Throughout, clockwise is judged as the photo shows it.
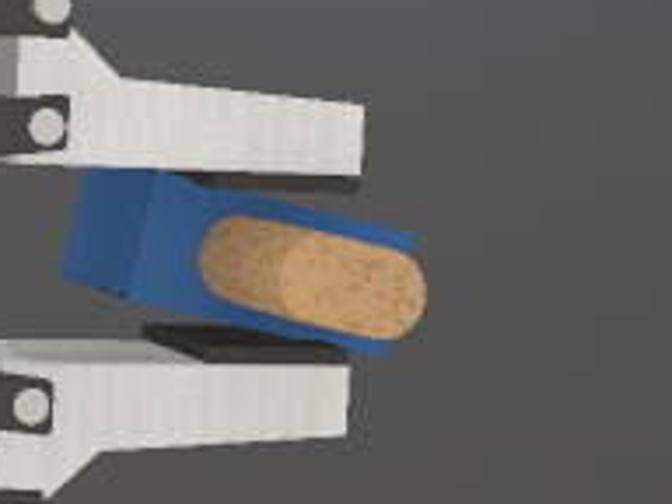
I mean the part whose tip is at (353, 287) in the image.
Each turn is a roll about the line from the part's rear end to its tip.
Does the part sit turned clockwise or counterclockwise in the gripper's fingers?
Clockwise

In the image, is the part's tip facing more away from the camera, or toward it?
Toward
